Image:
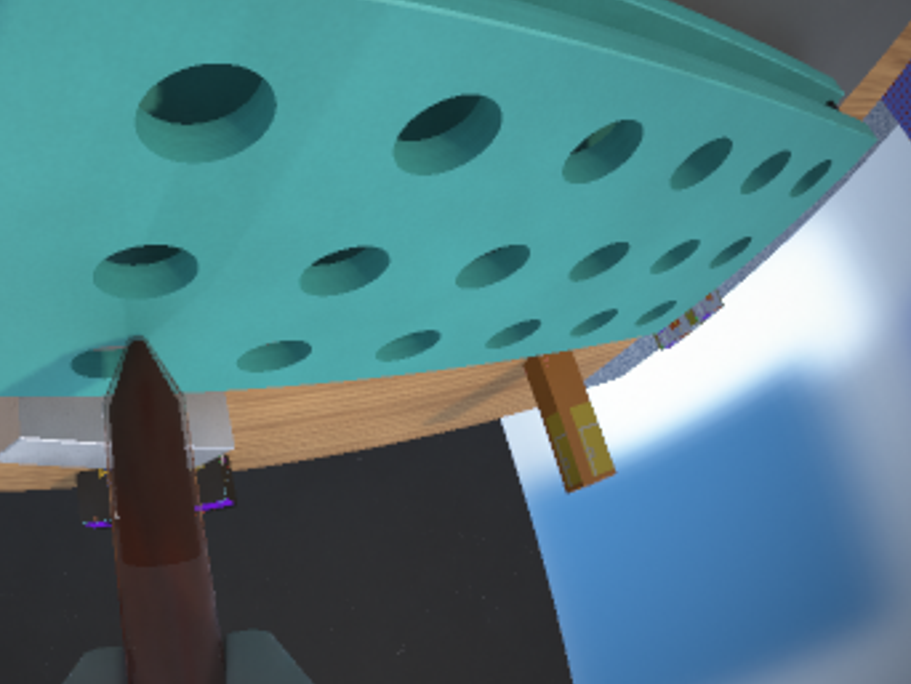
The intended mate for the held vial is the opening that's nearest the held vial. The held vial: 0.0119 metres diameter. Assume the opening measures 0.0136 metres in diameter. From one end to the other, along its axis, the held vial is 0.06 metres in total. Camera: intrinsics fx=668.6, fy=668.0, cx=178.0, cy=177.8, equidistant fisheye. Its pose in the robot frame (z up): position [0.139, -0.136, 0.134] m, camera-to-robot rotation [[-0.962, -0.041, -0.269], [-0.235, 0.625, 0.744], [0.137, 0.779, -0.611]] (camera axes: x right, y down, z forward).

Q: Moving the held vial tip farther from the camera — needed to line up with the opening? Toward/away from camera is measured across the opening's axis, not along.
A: yes
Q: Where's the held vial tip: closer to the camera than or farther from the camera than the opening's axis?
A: closer
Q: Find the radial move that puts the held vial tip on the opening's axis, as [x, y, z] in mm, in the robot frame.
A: [2.4, 9.5, 0.0]
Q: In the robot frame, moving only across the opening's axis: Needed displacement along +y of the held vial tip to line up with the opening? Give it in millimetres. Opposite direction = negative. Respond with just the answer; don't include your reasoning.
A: 10
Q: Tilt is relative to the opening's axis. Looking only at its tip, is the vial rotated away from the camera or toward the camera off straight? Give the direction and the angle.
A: Away from the camera, 6°
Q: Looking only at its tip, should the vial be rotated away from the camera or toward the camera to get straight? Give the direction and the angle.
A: Toward the camera, 6°
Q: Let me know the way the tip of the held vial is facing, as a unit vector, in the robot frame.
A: [-0.04, 0.11, -0.99]
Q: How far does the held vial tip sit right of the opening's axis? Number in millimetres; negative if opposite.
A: 4
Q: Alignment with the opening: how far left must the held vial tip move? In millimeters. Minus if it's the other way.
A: 4
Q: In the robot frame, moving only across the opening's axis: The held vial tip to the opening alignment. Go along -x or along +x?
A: +x
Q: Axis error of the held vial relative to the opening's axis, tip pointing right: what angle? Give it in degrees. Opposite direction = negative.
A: 1
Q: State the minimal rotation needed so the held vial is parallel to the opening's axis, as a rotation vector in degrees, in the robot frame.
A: [-6, -2, 0]
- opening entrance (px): [111, 363]
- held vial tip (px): [137, 340]
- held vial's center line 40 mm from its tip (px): [167, 604]
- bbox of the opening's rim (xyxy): [70, 346, 152, 378]
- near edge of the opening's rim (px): [109, 346]
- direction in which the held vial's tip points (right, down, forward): [-0.12, -0.71, 0.70]
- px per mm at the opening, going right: 6.1
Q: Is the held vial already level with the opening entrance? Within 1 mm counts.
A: yes
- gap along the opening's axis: 0 mm
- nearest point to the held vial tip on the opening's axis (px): [111, 365]
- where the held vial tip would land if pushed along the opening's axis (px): [136, 338]
